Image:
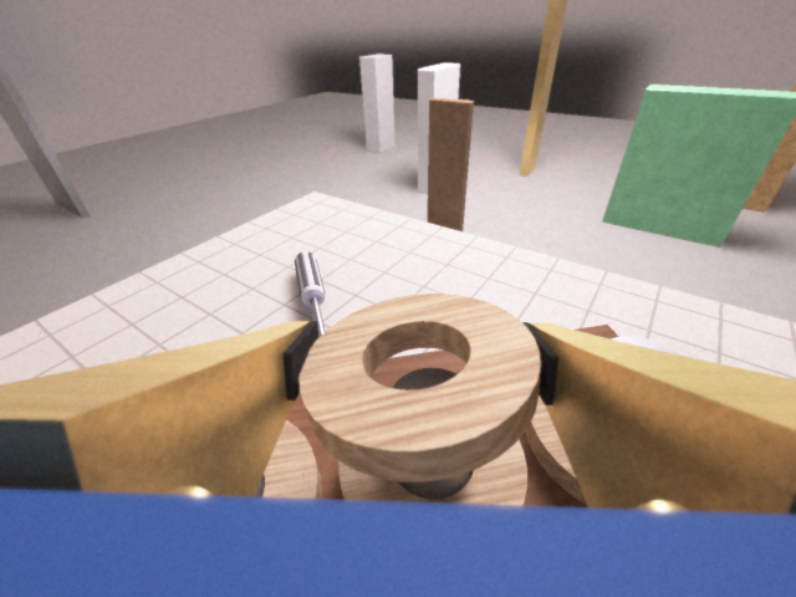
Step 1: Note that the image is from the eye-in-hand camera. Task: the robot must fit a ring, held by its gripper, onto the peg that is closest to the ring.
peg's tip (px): (433, 403)
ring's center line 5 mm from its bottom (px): (417, 365)
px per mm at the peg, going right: 3.7
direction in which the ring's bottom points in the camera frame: [0.14, 0.86, 0.49]
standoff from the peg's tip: 8 mm
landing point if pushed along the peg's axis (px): (419, 399)
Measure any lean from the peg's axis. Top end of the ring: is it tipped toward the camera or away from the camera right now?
away
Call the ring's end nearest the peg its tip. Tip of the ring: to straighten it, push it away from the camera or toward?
Away
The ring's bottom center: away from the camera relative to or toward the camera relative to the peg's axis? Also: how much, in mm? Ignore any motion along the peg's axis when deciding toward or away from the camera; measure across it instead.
1 mm away
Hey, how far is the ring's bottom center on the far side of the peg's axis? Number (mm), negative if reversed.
1
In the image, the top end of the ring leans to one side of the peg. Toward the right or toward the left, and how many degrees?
Toward the left, 7°
